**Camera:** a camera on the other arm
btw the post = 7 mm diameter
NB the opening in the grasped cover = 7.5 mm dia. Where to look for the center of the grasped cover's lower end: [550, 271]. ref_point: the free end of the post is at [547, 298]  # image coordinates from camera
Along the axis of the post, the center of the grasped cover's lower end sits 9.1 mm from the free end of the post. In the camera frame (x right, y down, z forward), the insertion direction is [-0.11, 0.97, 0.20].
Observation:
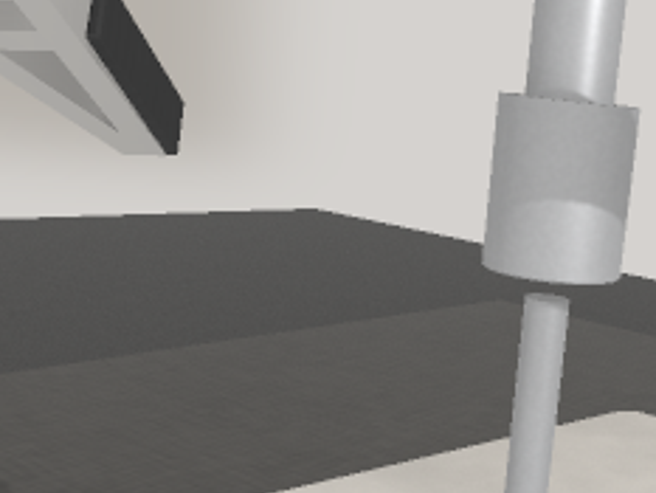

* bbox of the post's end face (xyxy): [525, 293, 569, 302]
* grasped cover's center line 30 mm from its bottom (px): [576, 33]
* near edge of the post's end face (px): [547, 302]
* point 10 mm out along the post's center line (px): [554, 234]
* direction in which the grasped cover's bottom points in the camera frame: [-0.11, 0.97, 0.20]
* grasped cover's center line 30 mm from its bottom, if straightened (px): [577, 33]
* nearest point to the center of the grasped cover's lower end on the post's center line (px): [553, 240]
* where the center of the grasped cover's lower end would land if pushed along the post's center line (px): [543, 340]
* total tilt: 0°
